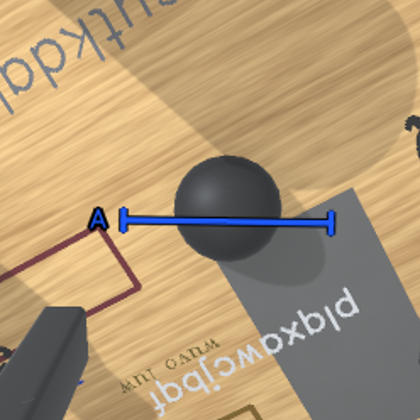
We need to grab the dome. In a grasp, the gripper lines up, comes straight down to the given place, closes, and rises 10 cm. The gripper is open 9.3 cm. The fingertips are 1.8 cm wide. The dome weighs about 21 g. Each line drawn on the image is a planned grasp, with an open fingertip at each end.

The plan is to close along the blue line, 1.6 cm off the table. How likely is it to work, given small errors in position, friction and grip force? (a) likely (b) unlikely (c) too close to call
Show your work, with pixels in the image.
Open fingertips: (123, 220) and (331, 223)
Way in: clear.
The fingers overlap it by 1.0 cm from their tips.
They meet a corner or a slope.
That's too steep for friction to hold.
Answer: b
